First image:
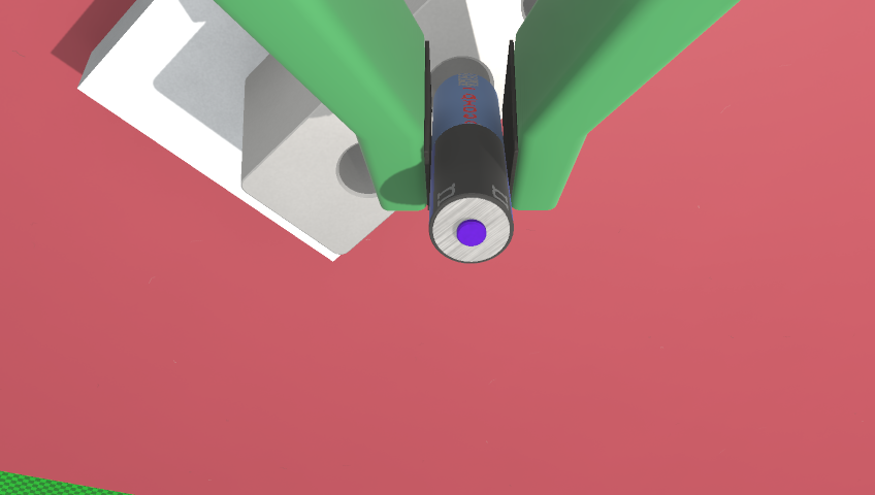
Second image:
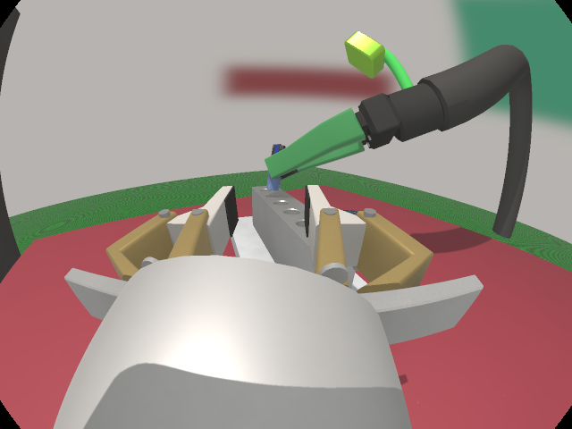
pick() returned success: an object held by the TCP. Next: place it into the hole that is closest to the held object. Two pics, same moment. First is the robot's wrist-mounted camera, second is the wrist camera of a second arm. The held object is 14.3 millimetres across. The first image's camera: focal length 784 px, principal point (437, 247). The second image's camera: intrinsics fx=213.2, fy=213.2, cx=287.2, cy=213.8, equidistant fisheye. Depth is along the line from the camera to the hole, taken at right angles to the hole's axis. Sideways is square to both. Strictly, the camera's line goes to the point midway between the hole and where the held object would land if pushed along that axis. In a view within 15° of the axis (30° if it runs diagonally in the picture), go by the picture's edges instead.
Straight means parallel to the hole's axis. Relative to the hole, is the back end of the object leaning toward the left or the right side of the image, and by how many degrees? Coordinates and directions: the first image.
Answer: Toward the left side, 8 degrees

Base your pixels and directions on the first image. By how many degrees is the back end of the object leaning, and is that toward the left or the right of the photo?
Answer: 8°, toward the left.

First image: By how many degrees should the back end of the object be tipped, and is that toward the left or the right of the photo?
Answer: 8°, toward the right.

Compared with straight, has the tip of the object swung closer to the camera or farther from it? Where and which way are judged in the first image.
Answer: farther

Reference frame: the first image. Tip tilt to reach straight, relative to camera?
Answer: 7° toward the camera.

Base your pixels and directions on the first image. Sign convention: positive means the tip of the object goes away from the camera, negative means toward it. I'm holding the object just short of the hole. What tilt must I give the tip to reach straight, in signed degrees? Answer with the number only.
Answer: -7
